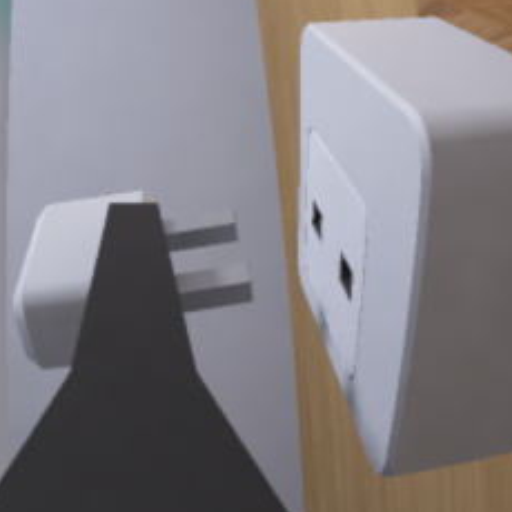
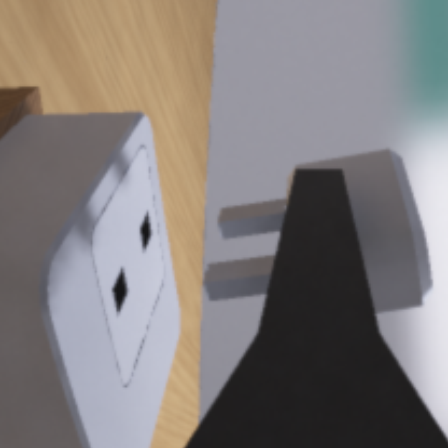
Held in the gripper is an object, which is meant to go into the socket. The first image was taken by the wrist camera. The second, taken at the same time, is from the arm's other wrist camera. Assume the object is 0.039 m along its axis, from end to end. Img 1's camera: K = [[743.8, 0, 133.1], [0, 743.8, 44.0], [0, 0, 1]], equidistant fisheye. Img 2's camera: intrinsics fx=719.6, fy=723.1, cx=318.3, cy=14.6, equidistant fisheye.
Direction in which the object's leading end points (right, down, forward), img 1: [0.98, -0.17, -0.05]
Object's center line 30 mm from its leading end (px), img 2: (370, 226)
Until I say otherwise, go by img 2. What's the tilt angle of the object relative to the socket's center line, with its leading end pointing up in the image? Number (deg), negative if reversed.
-6.4
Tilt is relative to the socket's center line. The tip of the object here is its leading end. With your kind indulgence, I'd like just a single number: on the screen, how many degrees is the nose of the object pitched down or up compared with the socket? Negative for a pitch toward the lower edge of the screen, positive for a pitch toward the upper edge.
-6.4°
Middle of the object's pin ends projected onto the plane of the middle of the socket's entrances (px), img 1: (327, 243)
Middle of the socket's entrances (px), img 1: (330, 246)
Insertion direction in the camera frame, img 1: [1.00, -0.05, -0.02]
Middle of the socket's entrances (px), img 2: (133, 259)
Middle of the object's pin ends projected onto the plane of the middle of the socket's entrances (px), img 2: (135, 251)
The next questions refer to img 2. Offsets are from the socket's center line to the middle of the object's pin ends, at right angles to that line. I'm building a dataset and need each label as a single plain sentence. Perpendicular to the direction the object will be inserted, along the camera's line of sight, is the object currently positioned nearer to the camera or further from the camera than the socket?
It is positioned further from the camera.
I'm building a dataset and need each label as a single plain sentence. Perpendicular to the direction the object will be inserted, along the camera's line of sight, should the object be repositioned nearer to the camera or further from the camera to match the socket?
It should be repositioned nearer to the camera.
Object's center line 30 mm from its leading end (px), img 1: (80, 276)
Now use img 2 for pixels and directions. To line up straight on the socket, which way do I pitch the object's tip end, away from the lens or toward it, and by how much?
Toward the lens, 3.1°
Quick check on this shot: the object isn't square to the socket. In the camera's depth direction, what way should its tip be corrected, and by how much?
Toward the camera, 3.1°
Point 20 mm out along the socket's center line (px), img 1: (219, 255)
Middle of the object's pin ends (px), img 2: (213, 251)
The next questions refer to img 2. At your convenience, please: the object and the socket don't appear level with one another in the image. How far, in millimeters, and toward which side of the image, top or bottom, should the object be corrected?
Toward the bottom, 1.4 mm
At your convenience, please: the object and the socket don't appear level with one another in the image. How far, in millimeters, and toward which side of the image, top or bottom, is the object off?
Toward the top, 1.4 mm
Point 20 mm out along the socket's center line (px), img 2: (237, 258)
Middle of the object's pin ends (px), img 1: (244, 250)
